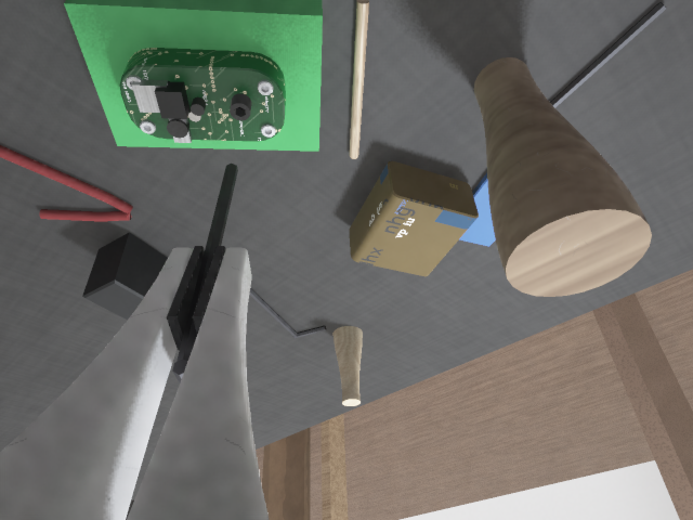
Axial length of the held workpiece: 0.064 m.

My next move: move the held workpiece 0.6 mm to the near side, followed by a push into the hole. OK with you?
Not yet. Swing the held workpiece's tail end 3.2° right, pivoting on its tip. Twist it 4.0° clockwise, as seen from its tail end. Then make that move, and push it straight in.
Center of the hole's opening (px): (240, 112)
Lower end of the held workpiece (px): (232, 167)
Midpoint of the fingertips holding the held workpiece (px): (213, 261)
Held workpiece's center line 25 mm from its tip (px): (216, 233)
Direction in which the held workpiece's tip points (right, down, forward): [0.00, -0.77, 0.64]
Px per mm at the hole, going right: 3.4
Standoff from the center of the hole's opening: 24.7 mm
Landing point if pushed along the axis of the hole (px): (240, 113)
